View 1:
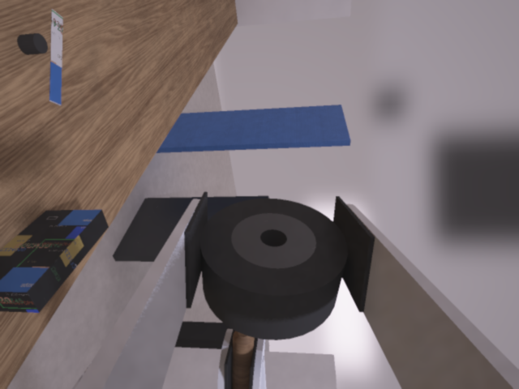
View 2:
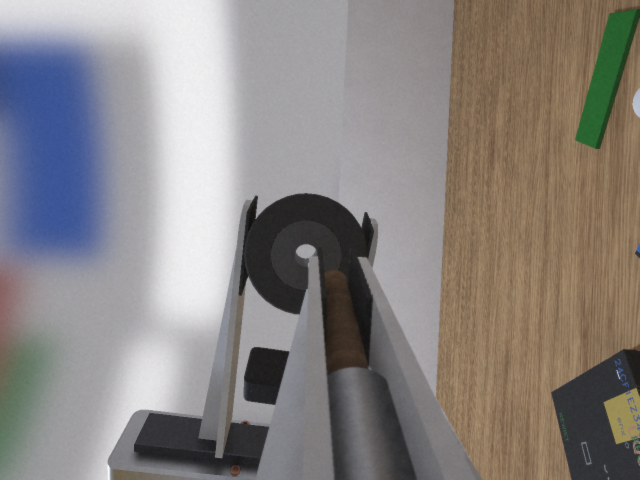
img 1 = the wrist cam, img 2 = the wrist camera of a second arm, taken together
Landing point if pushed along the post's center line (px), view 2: [305, 280]
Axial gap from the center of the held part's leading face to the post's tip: 25.1 mm
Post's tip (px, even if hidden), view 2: [333, 280]
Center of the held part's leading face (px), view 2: [306, 255]
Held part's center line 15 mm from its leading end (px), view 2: [305, 249]
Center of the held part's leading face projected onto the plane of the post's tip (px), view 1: [266, 335]
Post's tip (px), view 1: [243, 332]
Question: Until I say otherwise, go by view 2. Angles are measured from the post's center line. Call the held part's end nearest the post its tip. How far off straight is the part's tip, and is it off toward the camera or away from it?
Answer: 9°, toward the camera
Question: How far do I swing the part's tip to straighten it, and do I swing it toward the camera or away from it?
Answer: 9°, away from the camera
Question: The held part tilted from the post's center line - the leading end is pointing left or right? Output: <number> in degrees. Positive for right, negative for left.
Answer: +2
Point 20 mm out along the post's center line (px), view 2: [330, 259]
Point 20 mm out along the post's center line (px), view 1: [245, 289]
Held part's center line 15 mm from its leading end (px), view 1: [272, 248]
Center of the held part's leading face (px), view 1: [269, 281]
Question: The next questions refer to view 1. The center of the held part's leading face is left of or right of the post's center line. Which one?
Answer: Right
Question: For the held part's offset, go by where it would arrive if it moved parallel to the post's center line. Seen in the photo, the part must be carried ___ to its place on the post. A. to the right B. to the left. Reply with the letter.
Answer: B
